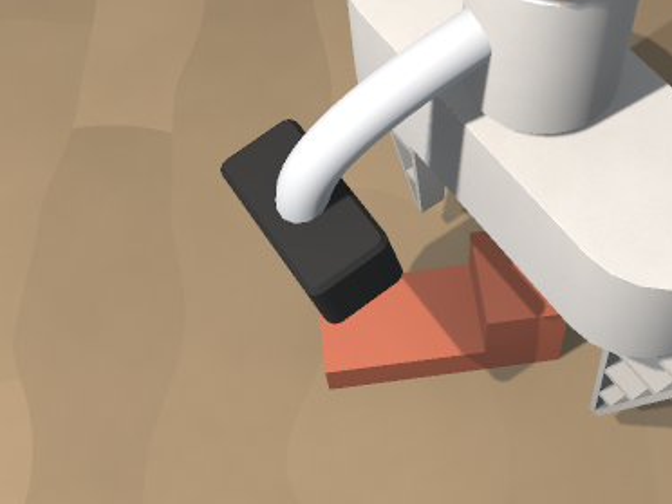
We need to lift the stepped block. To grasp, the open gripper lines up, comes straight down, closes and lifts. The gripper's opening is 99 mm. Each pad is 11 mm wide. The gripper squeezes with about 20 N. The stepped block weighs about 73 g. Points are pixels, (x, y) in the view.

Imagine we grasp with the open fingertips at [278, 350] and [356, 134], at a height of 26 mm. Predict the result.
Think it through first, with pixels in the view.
Way in: clear.
Between the pads: nothing. They close 9 mm short of it.
Answer: The fingers miss it, and close on air.
